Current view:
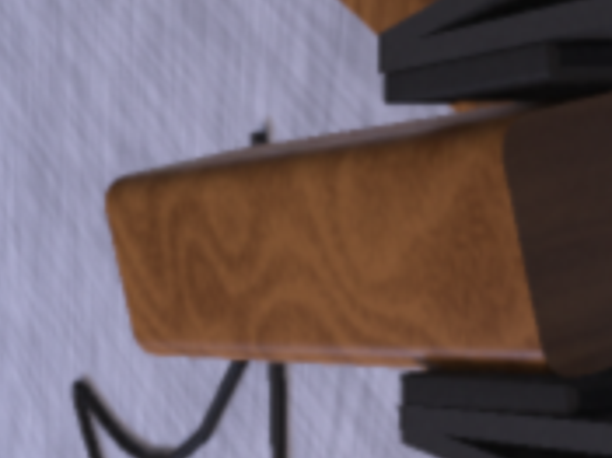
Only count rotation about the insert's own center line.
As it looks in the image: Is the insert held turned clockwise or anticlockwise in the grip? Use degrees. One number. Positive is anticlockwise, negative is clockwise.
+10

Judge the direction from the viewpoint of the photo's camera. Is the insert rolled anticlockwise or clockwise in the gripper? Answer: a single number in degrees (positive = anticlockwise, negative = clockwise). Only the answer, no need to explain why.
+10

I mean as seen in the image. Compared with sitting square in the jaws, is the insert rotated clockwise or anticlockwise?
anticlockwise

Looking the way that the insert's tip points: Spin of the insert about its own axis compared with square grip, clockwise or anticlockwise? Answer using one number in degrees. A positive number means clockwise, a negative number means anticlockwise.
-10
